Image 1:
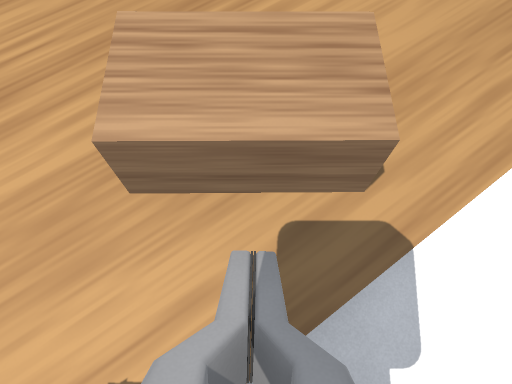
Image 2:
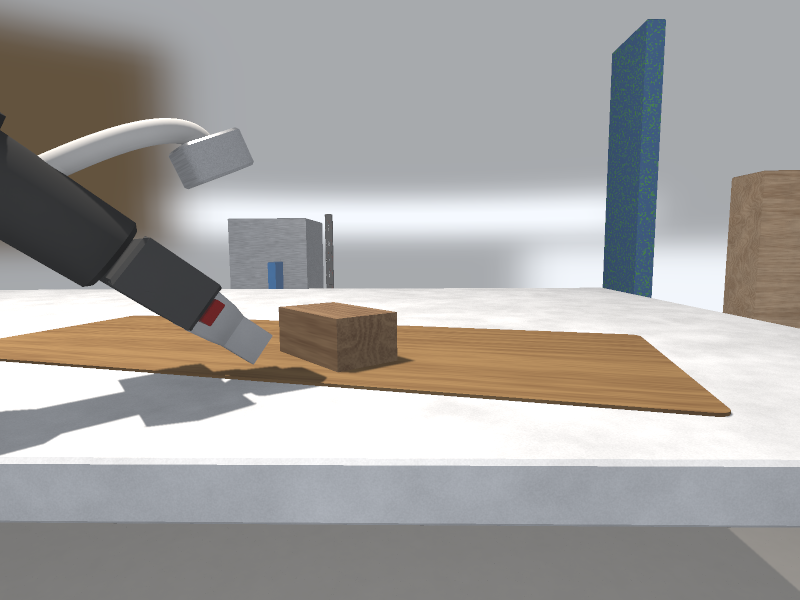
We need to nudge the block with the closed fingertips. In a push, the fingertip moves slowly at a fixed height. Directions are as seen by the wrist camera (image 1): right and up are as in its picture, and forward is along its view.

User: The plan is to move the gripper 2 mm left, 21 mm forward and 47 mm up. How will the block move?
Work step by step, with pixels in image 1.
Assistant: The push goes from (252, 282) to (246, 132).
In image 1, it goes mostly up.
The center of mass is at (247, 106). Projected to the push's height, it's at (247, 112).
The push's line passes through the center of mass.
Pushing up, through the center of mass, slides it with almost no turn.
Answer: It slides along with almost no turn.

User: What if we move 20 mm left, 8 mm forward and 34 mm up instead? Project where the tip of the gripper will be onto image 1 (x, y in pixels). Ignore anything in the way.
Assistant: (189, 166)

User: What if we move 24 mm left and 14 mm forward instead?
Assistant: (180, 272)

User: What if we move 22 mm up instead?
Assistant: (252, 207)
